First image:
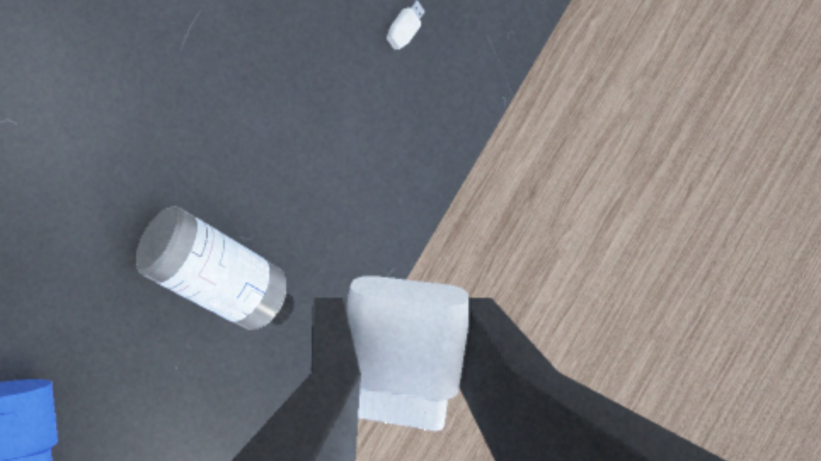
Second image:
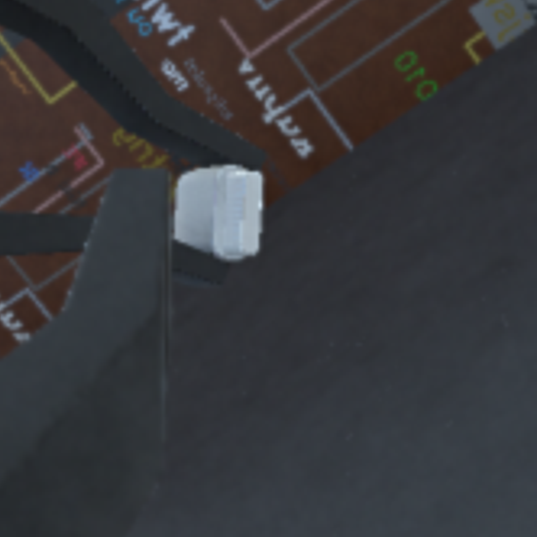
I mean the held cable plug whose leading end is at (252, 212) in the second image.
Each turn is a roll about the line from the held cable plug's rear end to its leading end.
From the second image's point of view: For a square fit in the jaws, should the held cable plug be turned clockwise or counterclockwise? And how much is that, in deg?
Clockwise, 17°
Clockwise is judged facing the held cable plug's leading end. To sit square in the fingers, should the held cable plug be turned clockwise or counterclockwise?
Clockwise
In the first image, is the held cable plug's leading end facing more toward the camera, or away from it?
Away
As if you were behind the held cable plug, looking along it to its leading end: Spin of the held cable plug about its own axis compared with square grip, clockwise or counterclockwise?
Clockwise
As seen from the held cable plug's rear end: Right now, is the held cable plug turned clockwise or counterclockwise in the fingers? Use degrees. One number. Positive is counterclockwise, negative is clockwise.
-17
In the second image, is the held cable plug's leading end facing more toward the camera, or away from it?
Toward
